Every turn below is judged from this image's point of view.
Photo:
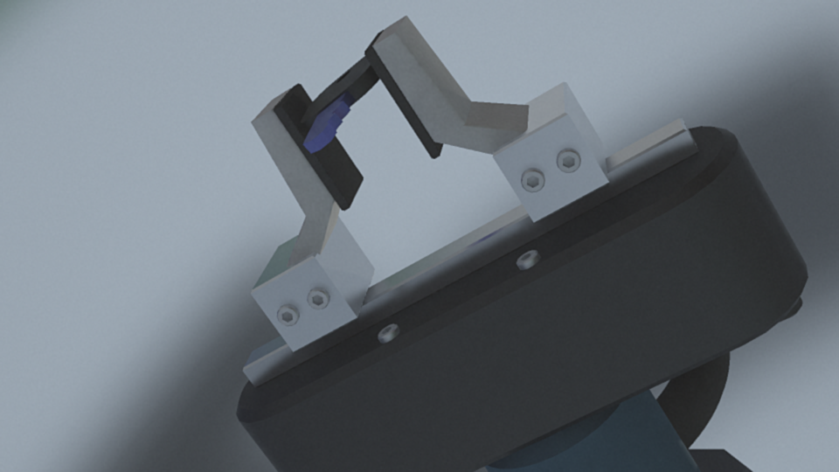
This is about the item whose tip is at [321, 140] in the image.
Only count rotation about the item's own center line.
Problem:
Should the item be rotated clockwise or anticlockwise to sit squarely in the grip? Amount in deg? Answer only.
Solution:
Clockwise, 8 deg
